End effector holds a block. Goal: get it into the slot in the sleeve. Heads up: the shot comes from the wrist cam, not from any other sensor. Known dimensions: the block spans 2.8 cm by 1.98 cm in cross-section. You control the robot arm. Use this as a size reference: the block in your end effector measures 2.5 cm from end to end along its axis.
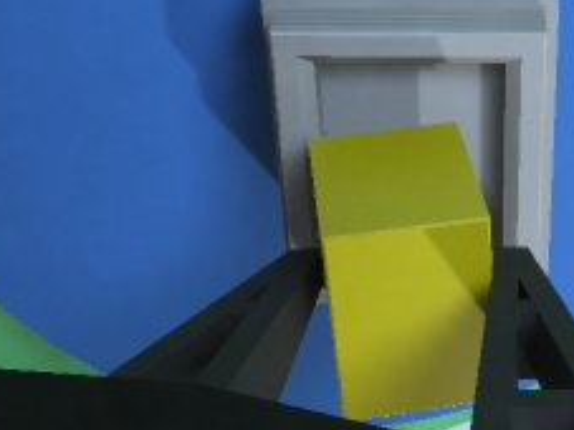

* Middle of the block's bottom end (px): (390, 217)
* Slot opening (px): (412, 178)
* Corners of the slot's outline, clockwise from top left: (312, 69), (506, 70), (502, 276), (328, 277)
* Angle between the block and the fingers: 19°
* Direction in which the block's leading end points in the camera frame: [-0.20, -0.51, 0.84]
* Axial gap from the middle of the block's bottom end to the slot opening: 2.9 mm
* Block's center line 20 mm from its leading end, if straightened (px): (381, 305)
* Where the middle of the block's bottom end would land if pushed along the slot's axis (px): (391, 206)
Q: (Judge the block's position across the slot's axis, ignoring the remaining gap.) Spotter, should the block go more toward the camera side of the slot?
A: Yes
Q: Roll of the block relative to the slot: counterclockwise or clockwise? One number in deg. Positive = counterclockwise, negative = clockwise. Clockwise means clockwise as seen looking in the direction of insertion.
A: 2
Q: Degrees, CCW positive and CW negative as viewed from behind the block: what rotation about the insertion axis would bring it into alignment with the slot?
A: -2°
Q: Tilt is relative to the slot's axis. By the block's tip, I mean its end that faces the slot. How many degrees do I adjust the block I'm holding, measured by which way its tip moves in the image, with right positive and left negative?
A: 10°
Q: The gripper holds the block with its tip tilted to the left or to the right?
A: The tip is tilted to the left.
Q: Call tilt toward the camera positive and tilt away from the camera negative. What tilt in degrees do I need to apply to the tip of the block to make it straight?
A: +2°
